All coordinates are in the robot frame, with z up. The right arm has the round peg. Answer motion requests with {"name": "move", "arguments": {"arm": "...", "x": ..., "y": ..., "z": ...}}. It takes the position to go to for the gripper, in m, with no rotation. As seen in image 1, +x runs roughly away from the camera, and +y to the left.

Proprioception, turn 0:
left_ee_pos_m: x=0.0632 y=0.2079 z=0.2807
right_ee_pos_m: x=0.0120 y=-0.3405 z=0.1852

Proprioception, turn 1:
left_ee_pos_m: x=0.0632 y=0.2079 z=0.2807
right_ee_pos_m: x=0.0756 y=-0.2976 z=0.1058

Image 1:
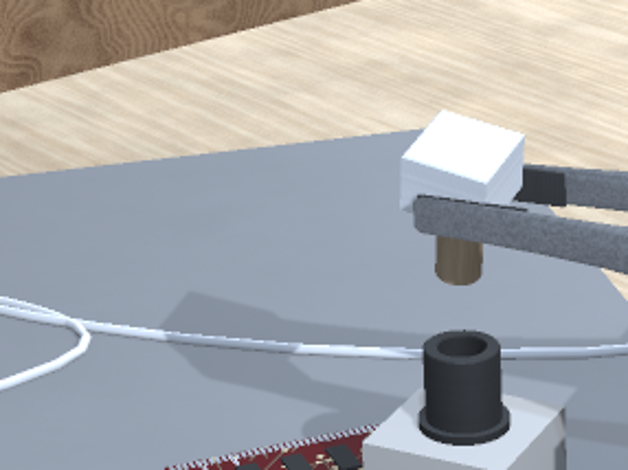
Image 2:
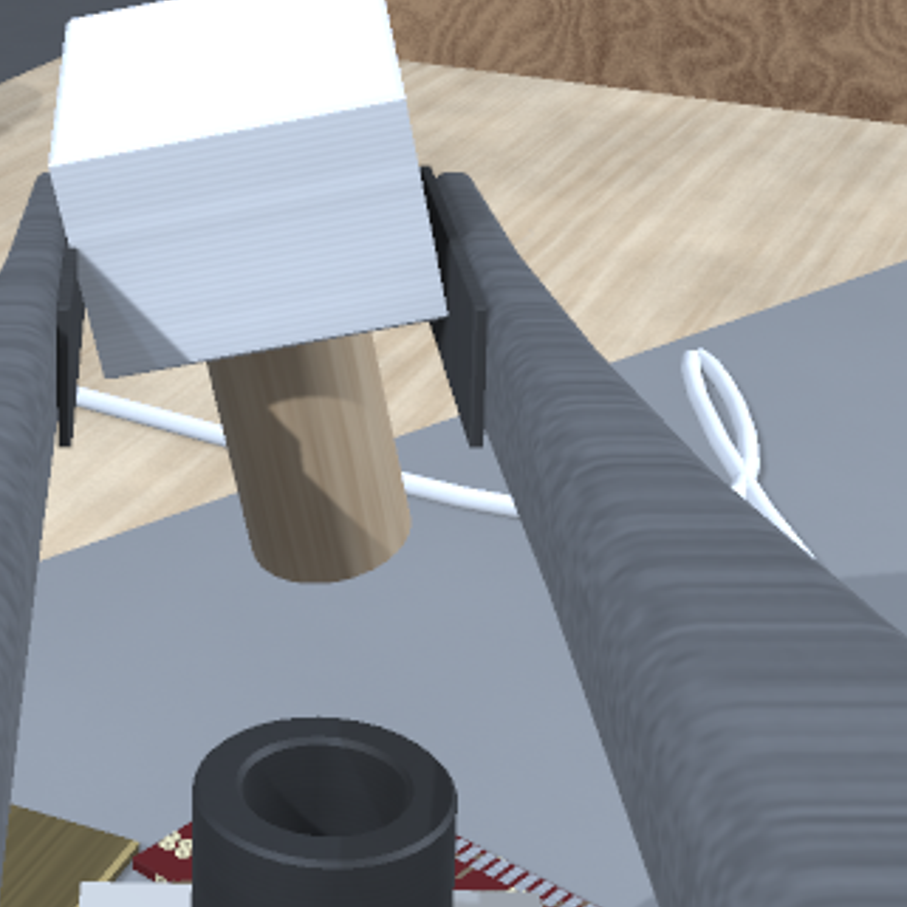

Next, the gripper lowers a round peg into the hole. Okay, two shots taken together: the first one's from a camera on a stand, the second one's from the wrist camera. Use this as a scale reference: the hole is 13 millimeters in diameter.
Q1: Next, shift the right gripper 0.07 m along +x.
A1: {"name": "move", "arguments": {"arm": "right", "x": 0.1456, "y": -0.2976, "z": 0.1058}}
